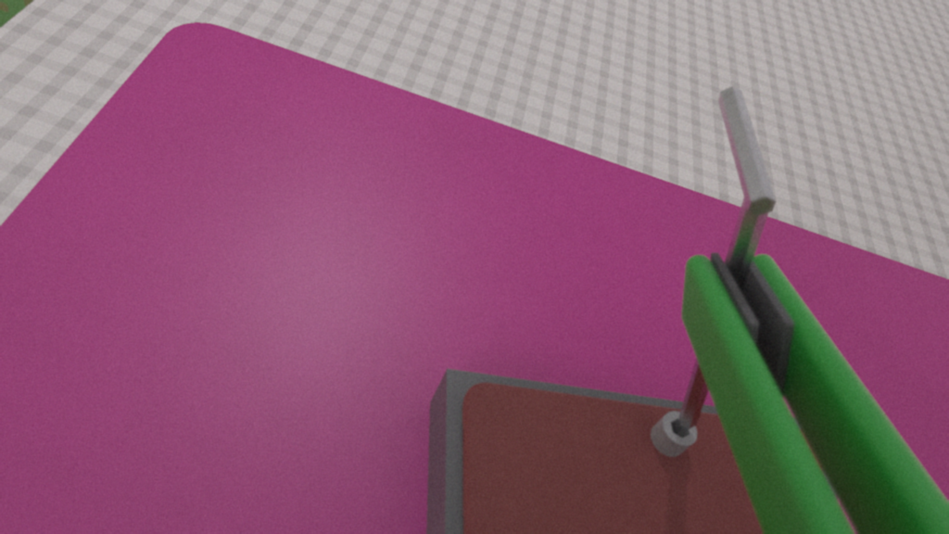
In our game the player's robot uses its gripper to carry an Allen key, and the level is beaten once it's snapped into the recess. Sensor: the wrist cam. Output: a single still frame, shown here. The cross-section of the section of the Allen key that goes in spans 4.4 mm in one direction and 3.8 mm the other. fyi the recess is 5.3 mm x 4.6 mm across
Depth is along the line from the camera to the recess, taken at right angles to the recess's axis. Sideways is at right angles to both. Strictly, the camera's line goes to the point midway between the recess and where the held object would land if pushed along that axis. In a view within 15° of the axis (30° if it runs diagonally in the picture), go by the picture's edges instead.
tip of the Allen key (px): (687, 421)
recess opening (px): (680, 428)
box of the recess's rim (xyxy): [670, 418, 689, 437]
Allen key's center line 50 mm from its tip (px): (728, 292)
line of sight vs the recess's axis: 42°
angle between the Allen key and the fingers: 65°
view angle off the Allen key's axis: 30°
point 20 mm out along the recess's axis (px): (724, 387)
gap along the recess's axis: 3 mm
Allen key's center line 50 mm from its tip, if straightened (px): (820, 301)
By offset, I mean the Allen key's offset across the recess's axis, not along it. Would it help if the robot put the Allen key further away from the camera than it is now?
No
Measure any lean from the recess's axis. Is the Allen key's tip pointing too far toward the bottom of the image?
Yes
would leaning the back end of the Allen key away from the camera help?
yes
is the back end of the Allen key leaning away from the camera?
no
